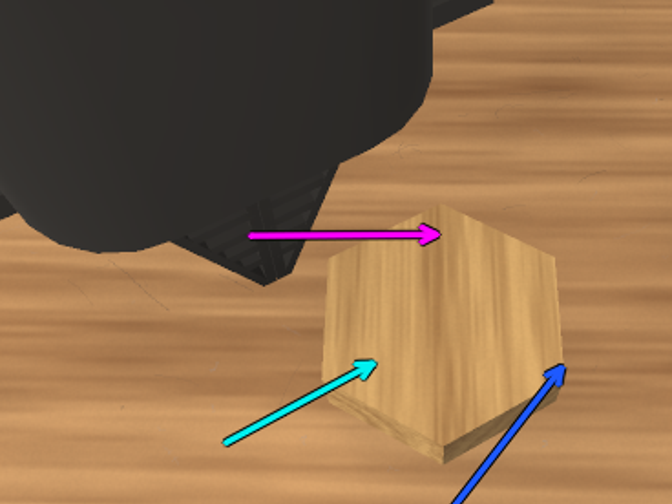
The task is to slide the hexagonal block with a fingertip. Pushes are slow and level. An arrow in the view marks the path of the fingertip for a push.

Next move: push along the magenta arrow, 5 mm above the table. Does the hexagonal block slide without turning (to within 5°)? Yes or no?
No
